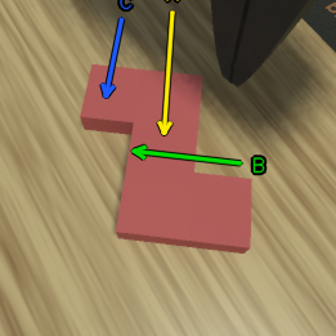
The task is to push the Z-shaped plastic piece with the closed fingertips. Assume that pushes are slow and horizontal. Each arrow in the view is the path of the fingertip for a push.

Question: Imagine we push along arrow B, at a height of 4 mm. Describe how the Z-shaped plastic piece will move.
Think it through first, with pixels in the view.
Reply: The push goes from (239, 163) to (134, 151).
In the view, it goes mostly left.
The center of mass is at (162, 152).
The push's line passes through the center of mass.
Pushing left, through the center of mass, slides it with almost no turn.
Answer: It slides along with almost no turn.
